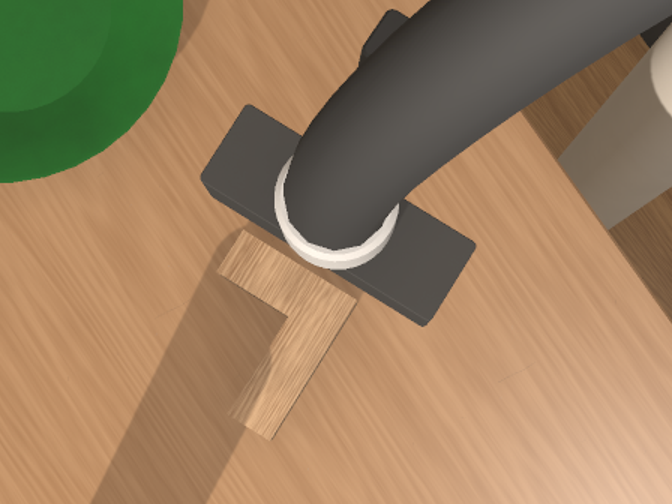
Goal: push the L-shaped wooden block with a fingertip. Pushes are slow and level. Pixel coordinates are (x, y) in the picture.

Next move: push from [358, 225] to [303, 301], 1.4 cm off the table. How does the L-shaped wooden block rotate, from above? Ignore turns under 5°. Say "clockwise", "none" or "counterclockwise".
none
